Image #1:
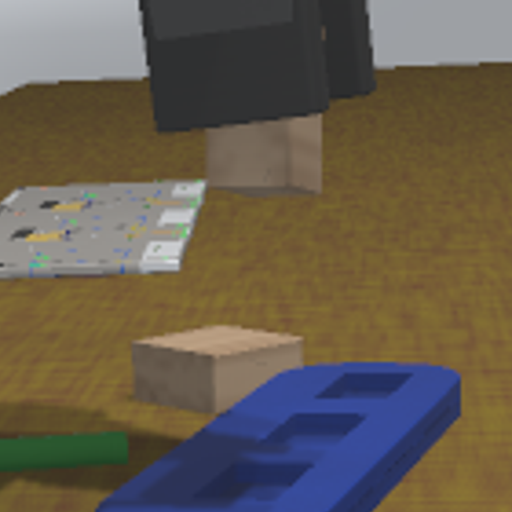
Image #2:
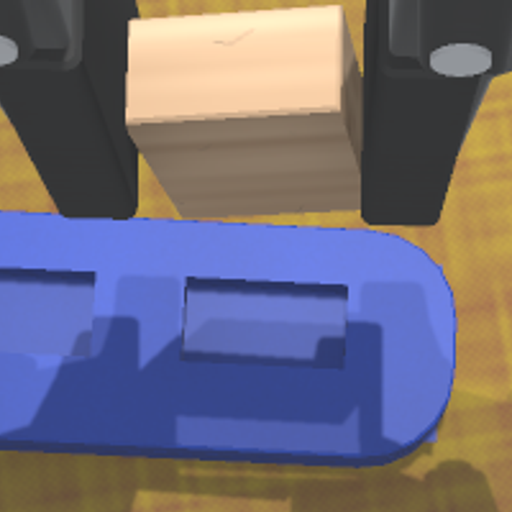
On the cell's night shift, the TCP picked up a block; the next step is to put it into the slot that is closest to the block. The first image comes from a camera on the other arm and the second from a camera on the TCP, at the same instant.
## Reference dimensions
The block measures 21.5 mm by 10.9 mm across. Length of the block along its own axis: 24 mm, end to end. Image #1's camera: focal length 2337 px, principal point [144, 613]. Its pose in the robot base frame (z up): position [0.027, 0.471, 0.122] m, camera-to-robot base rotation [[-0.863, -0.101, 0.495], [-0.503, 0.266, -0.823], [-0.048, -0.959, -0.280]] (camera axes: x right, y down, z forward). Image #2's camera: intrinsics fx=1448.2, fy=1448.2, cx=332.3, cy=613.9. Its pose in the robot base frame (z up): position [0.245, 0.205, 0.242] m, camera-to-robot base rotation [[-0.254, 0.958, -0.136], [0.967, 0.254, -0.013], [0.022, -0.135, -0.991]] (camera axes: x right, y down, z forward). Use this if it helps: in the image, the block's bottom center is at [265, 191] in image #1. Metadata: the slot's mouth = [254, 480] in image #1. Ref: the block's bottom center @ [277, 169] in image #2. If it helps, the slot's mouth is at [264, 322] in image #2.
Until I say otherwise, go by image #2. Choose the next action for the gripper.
Swing the block's top 10.1° right, pivoting on its bottom. Shift the block 2.6 mm left and 3.5 mm towards the camera. Then push it straight in.
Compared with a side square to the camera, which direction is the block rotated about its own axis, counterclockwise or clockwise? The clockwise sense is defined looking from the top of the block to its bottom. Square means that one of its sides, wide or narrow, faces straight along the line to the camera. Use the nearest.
Clockwise
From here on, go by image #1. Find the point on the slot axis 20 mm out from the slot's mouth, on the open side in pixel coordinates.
[249, 341]
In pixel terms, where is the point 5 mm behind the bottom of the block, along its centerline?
[266, 154]
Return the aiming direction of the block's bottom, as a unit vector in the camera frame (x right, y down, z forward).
[0.00, 0.99, 0.12]
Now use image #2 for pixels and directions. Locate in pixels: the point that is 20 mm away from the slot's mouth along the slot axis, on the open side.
[260, 270]
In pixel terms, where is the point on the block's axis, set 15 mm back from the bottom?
[249, 105]
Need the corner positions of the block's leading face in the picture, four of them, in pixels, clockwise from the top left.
[186, 129], [372, 118], [371, 211], [183, 220]
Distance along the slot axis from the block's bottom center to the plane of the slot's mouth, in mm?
41.1 mm
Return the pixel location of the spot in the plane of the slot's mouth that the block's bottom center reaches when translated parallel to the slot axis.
[282, 298]
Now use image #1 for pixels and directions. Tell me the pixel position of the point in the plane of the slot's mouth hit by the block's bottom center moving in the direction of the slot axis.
[275, 484]
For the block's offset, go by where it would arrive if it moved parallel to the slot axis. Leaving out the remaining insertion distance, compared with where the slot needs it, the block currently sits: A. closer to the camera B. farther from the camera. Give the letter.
A
